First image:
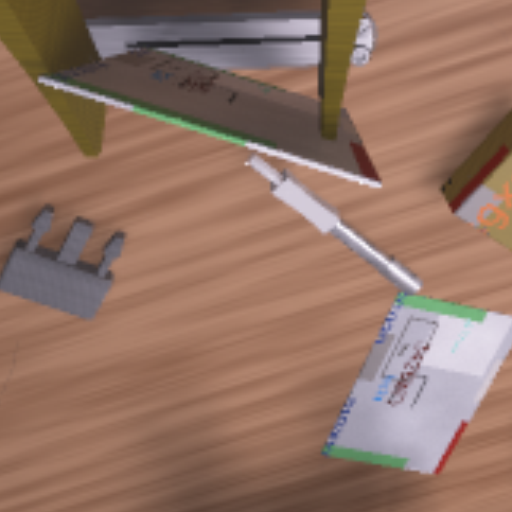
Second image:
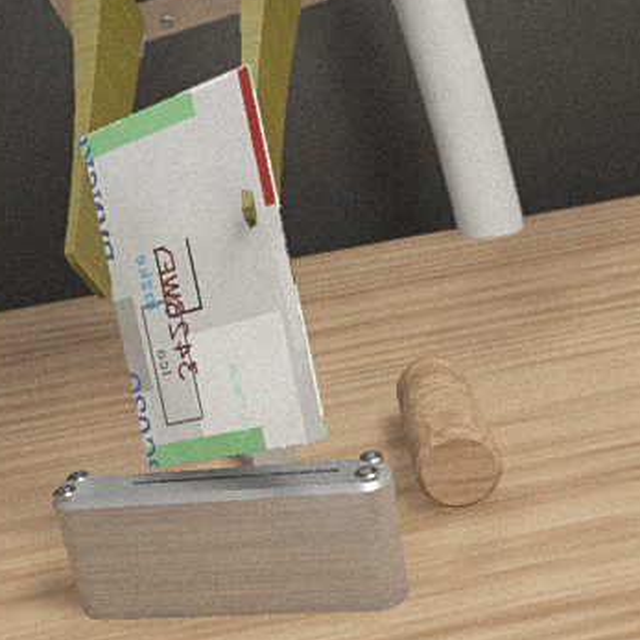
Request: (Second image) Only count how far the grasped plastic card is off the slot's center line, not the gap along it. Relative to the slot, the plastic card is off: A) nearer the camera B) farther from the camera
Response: A
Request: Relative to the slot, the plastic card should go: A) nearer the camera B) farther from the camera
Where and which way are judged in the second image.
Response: B
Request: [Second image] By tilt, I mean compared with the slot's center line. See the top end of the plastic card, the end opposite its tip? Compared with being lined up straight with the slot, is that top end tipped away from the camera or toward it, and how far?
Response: Away from the camera, 20 degrees.
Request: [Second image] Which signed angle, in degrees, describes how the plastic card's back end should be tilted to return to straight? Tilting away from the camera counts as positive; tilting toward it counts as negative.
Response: -20°
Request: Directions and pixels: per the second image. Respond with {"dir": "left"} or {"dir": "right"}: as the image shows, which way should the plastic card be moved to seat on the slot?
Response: {"dir": "left"}
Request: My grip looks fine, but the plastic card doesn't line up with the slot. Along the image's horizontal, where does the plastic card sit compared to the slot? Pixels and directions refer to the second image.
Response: To the right of it.
